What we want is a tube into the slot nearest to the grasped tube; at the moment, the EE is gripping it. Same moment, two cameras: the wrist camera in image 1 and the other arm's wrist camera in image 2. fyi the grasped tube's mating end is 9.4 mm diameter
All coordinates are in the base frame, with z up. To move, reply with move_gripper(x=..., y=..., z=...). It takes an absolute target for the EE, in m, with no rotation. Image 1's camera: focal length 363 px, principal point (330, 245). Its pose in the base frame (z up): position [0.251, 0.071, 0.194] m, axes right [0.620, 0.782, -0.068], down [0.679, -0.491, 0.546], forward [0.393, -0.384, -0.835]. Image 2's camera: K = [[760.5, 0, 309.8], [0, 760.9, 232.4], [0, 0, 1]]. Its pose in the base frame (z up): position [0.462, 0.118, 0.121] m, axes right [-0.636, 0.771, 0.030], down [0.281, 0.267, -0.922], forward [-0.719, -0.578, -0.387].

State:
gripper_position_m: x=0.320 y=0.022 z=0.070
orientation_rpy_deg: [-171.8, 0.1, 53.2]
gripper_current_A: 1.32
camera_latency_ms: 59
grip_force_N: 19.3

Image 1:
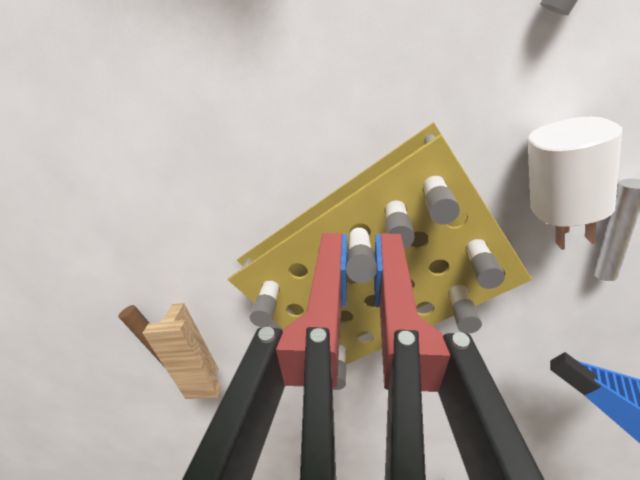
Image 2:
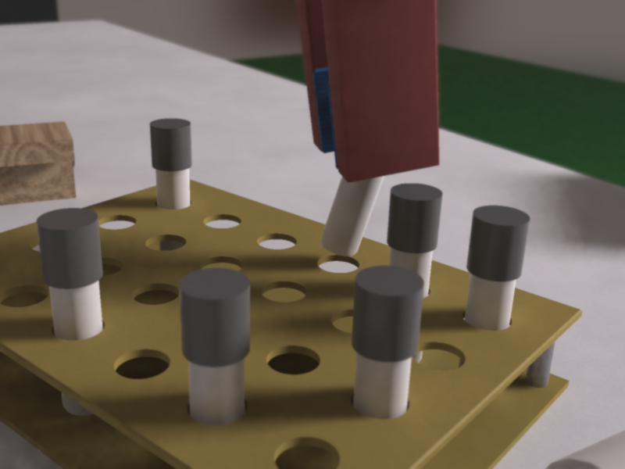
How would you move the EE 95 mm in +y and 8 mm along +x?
move_gripper(x=0.328, y=0.117, z=0.070)
